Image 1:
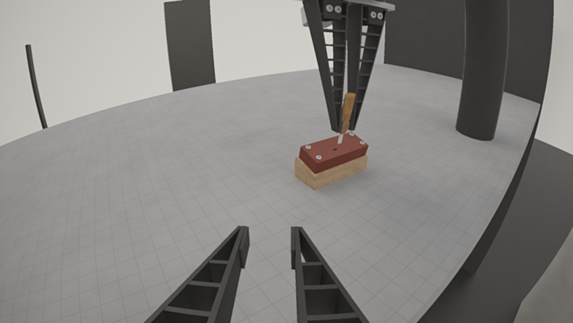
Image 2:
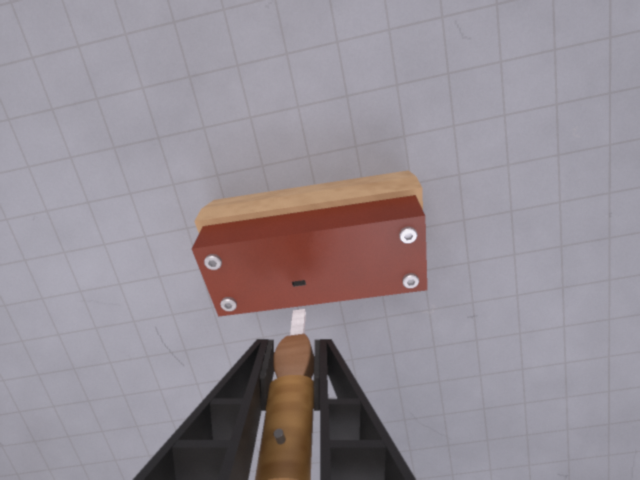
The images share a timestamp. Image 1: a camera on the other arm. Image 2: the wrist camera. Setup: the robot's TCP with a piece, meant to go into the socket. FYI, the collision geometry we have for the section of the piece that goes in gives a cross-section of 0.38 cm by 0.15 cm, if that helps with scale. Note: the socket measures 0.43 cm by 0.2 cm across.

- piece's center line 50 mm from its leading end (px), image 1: (349, 97)
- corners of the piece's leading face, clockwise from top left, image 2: (292, 310), (304, 308), (306, 312), (294, 314)
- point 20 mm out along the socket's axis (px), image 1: (339, 133)
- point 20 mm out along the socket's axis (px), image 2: (295, 326)
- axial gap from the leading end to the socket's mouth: 10 mm
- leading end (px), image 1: (339, 143)
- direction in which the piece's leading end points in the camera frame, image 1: [-0.08, 0.77, 0.63]
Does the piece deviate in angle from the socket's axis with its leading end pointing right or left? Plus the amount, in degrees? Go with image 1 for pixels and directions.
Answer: right, 2 deg
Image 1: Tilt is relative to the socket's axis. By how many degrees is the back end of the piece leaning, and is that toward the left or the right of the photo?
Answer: 2°, toward the left.
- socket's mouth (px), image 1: (335, 149)
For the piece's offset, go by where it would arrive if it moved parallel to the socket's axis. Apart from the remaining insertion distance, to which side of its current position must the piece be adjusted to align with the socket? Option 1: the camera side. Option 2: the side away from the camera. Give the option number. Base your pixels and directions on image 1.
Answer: 2
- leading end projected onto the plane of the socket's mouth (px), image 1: (337, 151)
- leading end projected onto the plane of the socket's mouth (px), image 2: (300, 290)
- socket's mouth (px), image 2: (299, 283)
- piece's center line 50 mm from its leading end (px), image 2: (283, 474)
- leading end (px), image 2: (299, 311)
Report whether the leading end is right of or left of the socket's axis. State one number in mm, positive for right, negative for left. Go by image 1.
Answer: 2
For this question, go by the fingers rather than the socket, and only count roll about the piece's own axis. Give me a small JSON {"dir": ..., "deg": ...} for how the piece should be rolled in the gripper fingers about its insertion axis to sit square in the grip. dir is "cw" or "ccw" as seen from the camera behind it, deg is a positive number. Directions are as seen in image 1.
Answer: {"dir": "cw", "deg": 12}
